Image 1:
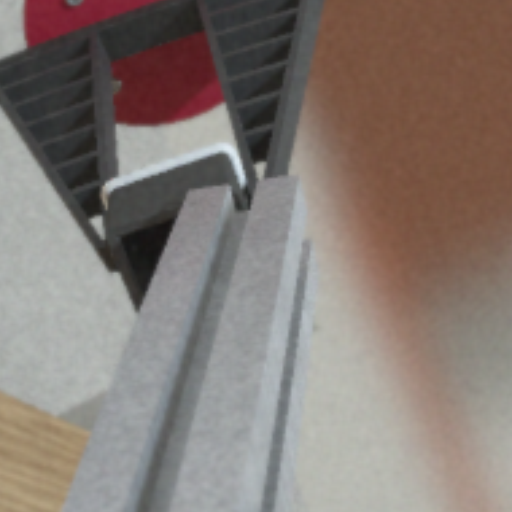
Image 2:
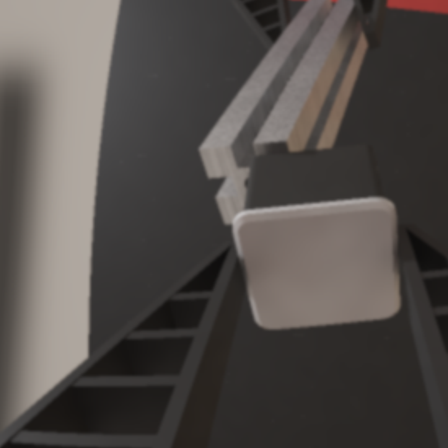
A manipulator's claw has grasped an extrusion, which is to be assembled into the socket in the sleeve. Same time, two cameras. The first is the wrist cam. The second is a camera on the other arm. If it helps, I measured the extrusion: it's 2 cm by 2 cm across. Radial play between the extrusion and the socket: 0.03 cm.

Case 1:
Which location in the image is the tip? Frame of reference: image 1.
(255, 232)

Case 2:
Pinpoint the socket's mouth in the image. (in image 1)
(191, 268)

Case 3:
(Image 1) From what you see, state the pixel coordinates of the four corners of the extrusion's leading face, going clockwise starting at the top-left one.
(188, 190), (299, 174), (319, 273), (213, 286)

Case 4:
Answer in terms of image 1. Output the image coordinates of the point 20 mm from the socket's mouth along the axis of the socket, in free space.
(195, 318)

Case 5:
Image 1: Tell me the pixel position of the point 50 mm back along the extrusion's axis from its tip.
(215, 392)

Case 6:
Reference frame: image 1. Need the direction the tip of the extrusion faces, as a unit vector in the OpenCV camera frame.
[0.13, -0.62, 0.77]

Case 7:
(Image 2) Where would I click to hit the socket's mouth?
(317, 200)

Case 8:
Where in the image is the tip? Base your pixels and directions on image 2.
(253, 184)

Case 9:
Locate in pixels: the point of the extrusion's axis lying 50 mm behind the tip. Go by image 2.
(302, 88)

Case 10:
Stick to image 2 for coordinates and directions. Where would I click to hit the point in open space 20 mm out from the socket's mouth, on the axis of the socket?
(316, 154)

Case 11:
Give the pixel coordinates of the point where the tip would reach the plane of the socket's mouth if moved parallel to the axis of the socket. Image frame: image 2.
(252, 191)

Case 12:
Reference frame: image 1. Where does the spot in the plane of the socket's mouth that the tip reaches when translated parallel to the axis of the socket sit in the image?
(253, 226)

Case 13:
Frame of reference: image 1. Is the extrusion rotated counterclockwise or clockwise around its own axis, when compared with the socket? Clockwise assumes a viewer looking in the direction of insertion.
clockwise

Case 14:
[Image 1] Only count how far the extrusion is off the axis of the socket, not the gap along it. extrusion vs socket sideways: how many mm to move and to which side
12.6 mm, left

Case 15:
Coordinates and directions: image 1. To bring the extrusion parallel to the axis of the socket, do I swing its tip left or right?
left

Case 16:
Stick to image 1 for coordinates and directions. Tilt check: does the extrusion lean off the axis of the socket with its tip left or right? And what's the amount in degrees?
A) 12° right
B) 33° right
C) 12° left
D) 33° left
A

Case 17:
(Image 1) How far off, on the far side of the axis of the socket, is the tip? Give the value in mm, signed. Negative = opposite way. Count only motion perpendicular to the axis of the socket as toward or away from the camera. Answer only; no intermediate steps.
-6.4

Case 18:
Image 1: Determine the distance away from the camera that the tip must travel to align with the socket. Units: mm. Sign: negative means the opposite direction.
6.4

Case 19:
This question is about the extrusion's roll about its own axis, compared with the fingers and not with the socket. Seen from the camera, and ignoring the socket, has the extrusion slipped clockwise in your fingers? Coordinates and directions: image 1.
No

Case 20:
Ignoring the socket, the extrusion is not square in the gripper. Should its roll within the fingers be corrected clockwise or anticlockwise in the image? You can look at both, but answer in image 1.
Clockwise

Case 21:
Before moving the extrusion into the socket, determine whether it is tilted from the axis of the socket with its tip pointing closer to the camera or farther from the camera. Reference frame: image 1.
closer

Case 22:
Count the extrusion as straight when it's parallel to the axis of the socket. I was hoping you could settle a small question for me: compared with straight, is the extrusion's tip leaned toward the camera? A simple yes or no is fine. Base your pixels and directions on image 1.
Yes

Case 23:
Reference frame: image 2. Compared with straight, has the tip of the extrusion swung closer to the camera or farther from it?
farther

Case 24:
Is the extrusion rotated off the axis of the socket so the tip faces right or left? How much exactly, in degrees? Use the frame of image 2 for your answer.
left, 12°
